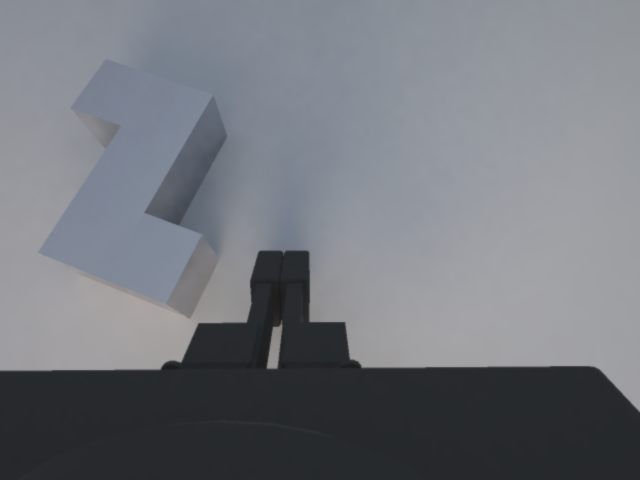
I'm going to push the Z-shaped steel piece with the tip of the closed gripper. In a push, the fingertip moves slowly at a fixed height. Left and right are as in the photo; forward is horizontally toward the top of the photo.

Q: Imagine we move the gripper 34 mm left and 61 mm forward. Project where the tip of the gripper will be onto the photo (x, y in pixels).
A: (204, 123)

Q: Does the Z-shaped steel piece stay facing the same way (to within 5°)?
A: No
